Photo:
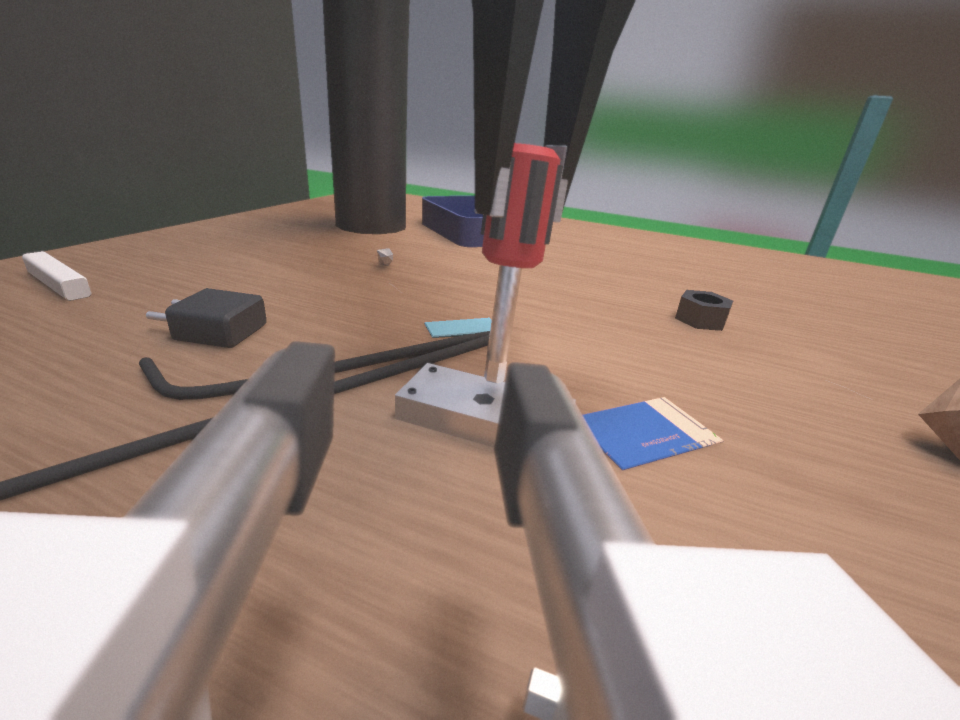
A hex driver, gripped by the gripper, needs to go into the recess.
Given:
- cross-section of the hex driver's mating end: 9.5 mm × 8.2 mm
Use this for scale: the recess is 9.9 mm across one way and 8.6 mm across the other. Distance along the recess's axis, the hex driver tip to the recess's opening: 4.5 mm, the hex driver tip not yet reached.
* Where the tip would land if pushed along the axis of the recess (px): (492, 388)
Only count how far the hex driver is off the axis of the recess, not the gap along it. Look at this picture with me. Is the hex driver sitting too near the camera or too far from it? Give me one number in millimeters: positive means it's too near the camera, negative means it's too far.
-10 mm
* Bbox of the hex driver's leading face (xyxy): [485, 376, 502, 383]
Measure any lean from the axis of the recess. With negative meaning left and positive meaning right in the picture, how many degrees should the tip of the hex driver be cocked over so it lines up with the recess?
3°
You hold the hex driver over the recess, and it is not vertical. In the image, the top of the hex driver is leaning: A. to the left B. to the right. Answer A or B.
B
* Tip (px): (493, 379)
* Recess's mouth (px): (483, 399)
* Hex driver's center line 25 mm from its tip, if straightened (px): (498, 329)
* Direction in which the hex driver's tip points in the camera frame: [-0.13, 0.93, 0.33]
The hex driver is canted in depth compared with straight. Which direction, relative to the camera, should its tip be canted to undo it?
Away from the camera
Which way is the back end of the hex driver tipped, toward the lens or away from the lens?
Away from the lens
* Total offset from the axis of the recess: 10 mm
